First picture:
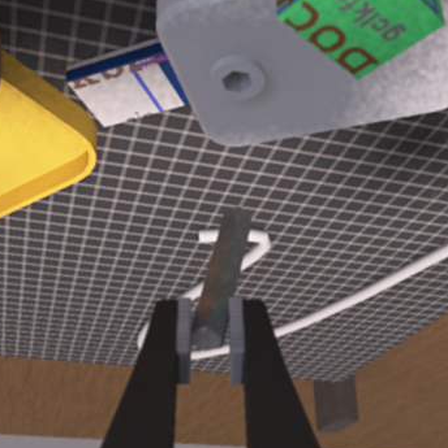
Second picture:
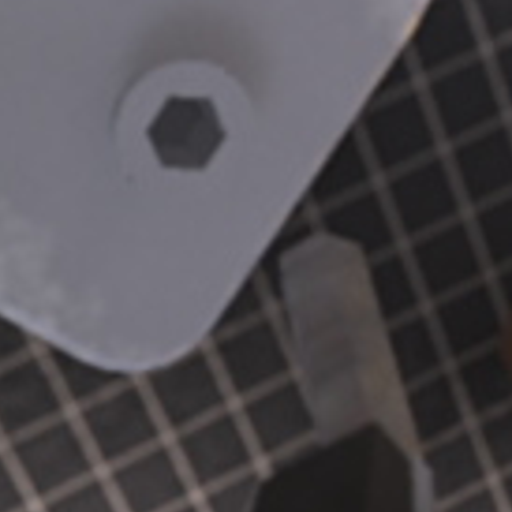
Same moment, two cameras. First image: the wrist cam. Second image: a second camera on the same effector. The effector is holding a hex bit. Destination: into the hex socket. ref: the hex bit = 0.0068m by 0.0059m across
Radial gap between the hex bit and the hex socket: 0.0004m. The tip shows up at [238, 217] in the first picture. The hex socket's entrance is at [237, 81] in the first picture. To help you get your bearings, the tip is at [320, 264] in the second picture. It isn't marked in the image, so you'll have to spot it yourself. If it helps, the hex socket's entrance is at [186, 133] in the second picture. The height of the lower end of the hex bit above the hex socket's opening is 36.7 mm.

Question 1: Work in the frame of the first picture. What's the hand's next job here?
Swing the hex bit's tail end 11° right and 19° farther from the camera, pivoting on its tip. Twist it 16° counterclockwise, as seen from its tail end. Shift the hex bit 1 mm right. Then push it straight in.
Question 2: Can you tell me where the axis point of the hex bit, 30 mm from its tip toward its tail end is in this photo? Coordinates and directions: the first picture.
[210, 322]
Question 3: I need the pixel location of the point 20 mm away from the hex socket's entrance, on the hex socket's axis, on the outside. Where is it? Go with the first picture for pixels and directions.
[239, 152]
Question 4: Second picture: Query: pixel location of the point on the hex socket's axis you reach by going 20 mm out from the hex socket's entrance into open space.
[250, 194]
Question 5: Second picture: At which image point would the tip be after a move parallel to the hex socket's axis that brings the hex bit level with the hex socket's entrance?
[191, 139]
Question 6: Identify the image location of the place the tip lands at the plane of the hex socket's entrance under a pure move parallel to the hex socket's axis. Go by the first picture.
[234, 81]
